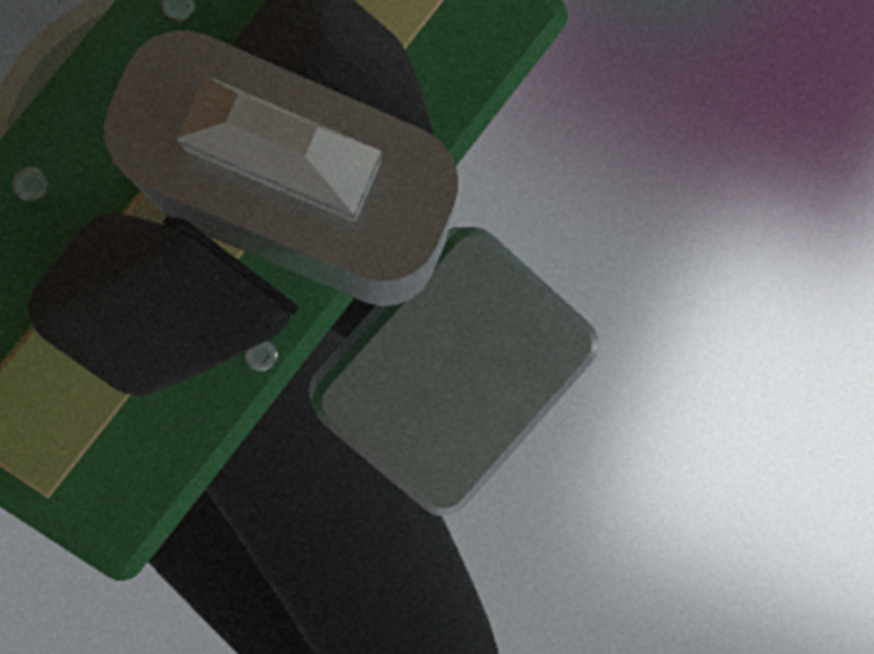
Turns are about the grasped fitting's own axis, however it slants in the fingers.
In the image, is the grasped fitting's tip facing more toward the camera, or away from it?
Toward
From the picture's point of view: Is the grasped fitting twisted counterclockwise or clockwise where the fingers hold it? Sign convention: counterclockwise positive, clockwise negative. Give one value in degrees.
14
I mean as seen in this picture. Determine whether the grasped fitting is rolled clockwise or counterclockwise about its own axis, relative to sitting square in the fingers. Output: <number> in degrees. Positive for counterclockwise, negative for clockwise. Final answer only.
14
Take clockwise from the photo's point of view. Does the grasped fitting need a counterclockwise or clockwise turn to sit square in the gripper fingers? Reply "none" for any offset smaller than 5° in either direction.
Clockwise
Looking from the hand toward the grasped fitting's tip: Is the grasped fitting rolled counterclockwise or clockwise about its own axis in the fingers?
Clockwise
